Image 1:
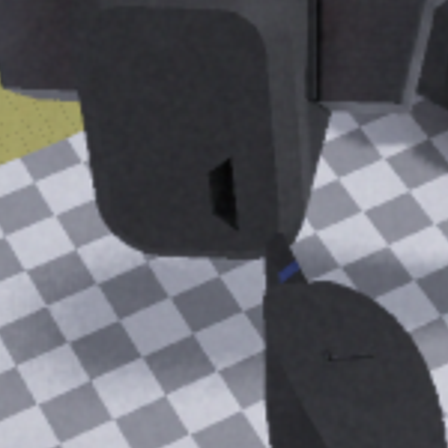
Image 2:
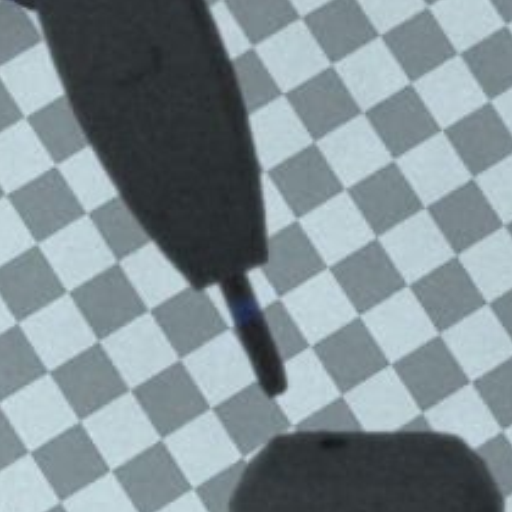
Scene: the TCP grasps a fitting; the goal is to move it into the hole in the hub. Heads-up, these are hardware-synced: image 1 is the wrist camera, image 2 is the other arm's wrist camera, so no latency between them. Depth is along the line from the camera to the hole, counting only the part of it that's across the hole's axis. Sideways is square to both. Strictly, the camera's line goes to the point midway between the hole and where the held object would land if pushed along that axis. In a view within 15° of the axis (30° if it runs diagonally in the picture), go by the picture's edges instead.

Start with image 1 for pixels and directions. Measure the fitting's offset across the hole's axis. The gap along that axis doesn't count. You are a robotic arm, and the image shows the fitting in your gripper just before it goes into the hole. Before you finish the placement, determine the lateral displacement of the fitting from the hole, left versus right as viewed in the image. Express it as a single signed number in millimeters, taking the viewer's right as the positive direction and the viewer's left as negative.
+5 mm

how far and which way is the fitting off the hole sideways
5 mm right

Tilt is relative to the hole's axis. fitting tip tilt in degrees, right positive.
-20

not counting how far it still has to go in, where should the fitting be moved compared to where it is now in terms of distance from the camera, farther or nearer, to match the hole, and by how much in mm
nearer, 2 mm

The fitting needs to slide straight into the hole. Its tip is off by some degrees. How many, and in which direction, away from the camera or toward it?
8 degrees, away from the camera.

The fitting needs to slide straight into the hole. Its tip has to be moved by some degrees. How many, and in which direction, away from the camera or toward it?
8 degrees, toward the camera.

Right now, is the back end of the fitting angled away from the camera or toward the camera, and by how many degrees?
Toward the camera, 8 degrees
